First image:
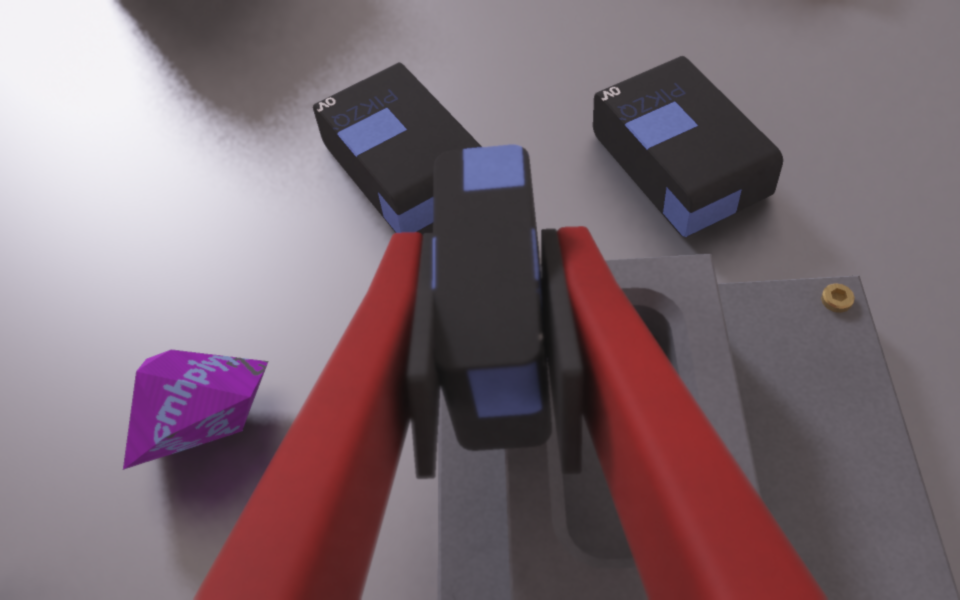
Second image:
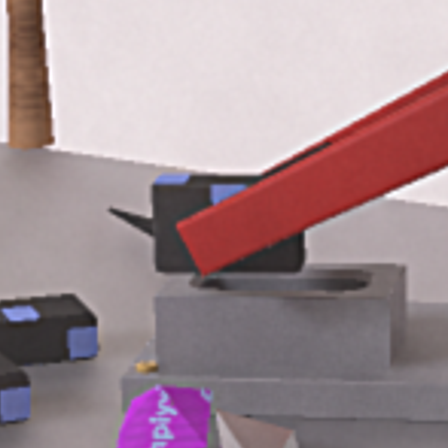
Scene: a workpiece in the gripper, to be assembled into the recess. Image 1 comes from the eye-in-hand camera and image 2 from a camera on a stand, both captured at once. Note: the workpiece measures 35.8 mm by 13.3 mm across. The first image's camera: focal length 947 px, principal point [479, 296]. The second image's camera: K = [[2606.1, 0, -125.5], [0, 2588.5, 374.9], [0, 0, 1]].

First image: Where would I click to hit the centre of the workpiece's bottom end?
[500, 338]

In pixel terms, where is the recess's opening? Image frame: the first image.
[622, 415]

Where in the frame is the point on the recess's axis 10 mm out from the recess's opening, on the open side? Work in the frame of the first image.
[627, 381]

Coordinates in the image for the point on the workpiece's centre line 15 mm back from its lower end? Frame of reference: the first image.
[489, 279]

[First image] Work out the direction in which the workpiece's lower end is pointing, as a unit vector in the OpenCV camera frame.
[0.11, 0.57, 0.81]

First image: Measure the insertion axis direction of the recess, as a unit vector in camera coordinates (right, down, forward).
[0.07, 0.57, 0.82]

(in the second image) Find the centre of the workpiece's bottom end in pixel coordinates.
[230, 266]

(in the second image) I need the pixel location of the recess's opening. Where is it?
[281, 279]

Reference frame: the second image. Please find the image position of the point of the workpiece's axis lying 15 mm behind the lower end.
[227, 207]

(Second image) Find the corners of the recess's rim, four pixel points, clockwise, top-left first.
[206, 269], [369, 271], [359, 289], [192, 287]

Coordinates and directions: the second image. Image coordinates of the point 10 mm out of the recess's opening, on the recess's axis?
[280, 240]

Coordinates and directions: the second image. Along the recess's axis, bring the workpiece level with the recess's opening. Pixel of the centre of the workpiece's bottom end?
[231, 295]

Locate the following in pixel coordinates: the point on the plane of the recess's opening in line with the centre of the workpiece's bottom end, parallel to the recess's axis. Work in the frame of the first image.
[502, 365]

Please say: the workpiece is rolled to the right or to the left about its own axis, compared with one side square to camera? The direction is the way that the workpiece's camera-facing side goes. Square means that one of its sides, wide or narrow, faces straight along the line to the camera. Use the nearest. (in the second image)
Left

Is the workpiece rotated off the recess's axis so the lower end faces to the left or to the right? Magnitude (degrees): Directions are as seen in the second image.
Right, 1°

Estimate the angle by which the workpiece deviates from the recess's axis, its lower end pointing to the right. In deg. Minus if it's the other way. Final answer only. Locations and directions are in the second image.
1

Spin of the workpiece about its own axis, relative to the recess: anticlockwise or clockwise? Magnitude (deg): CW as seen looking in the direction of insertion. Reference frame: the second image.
0°

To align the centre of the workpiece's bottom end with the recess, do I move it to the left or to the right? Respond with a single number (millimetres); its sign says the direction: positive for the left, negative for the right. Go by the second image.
-12.5

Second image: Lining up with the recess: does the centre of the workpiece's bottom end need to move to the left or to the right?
Right

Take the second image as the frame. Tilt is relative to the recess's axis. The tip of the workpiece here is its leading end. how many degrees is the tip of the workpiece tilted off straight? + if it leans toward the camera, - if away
-3°

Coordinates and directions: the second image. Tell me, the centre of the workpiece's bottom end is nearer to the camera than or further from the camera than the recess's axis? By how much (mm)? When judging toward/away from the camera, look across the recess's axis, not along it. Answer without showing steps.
Nearer, 15.4 mm

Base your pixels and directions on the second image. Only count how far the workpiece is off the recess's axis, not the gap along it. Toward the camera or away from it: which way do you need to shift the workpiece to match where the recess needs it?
Away
